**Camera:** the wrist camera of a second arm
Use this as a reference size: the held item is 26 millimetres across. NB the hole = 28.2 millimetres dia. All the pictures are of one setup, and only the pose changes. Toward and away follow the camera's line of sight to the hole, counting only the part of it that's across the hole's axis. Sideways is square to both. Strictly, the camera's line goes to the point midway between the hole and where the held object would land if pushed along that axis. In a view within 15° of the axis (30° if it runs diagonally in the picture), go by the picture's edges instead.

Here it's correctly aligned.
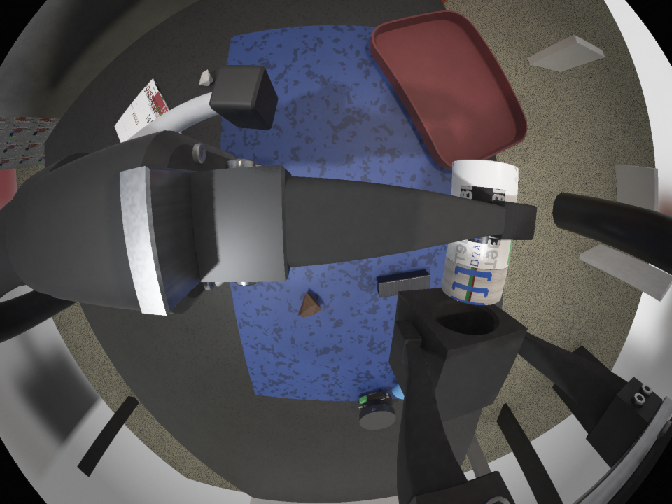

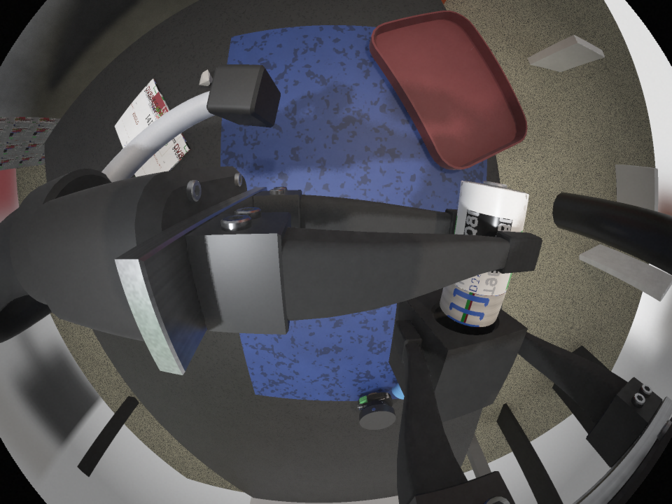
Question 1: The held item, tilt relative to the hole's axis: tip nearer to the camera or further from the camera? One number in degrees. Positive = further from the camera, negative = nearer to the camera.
+4

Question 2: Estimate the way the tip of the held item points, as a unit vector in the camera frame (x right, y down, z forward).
[-0.02, 0.94, 0.35]

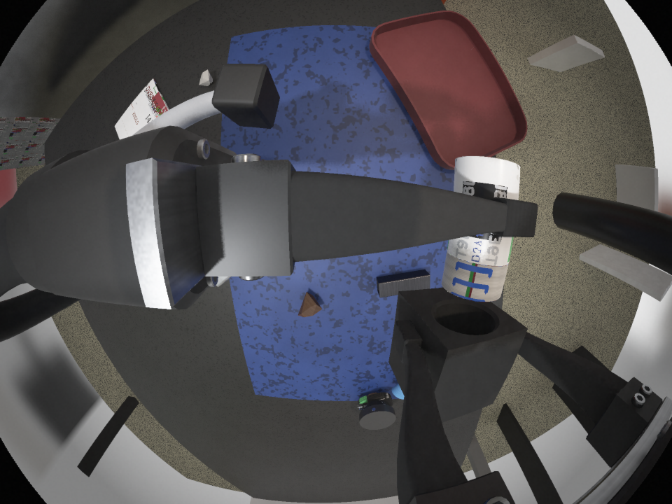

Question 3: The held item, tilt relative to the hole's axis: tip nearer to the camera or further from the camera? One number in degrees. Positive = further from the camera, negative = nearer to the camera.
-1

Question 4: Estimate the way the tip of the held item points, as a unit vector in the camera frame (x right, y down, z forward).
[-0.04, 0.97, 0.26]

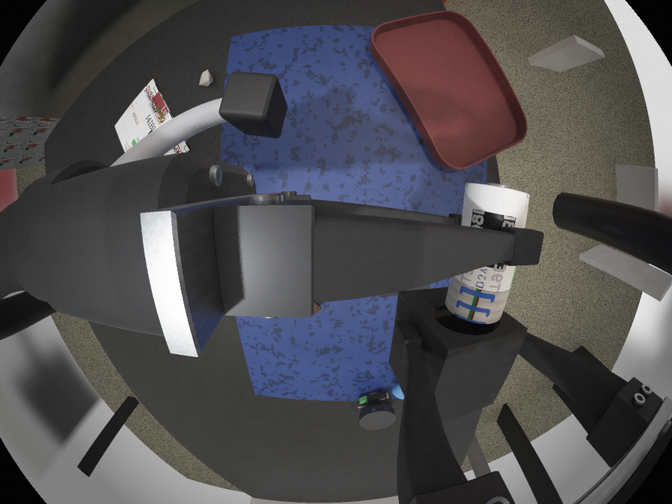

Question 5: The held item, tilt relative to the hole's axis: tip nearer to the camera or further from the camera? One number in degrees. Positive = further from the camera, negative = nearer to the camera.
0

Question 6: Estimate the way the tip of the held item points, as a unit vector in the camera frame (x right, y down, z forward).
[-0.05, 0.96, 0.29]

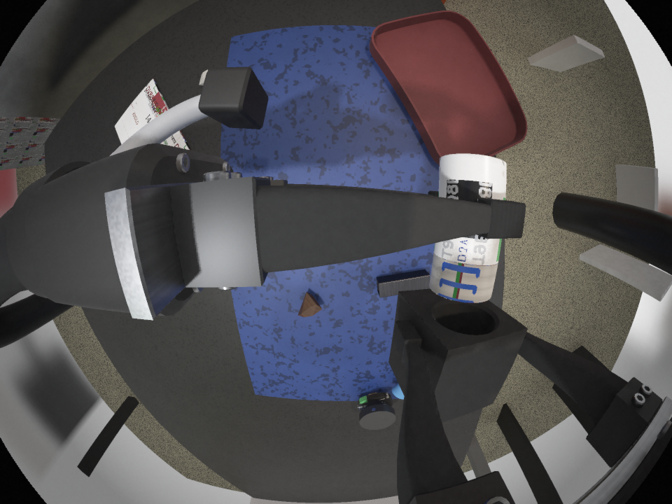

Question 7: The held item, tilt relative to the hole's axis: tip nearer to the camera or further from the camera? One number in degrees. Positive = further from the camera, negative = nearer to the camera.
-3

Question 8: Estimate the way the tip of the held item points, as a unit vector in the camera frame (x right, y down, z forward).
[-0.03, 0.98, 0.22]

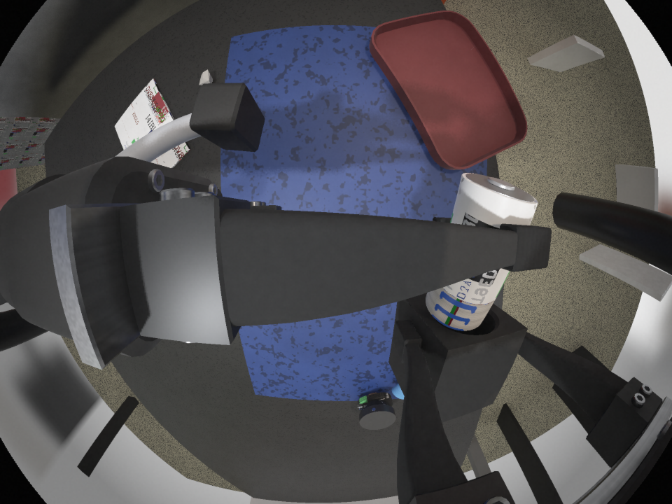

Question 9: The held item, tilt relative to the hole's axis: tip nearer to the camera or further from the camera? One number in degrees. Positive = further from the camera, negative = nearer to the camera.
+14

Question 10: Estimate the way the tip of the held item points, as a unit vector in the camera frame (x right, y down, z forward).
[-0.04, 0.84, 0.54]

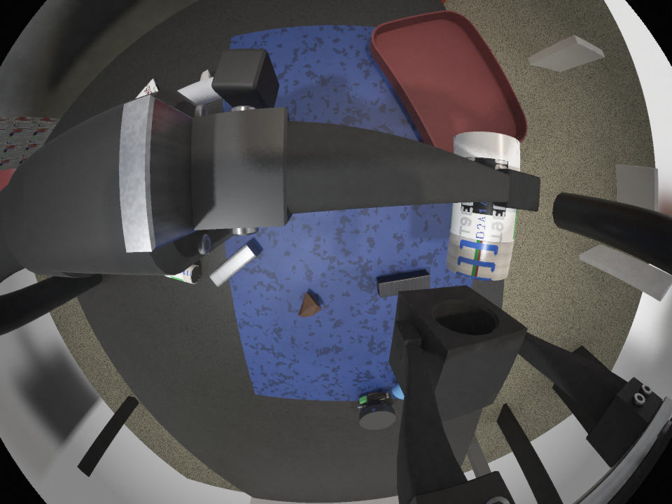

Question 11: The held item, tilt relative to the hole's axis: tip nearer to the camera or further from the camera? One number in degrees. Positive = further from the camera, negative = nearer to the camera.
0

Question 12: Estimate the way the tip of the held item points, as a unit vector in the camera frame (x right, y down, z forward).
[-0.01, 0.96, 0.26]
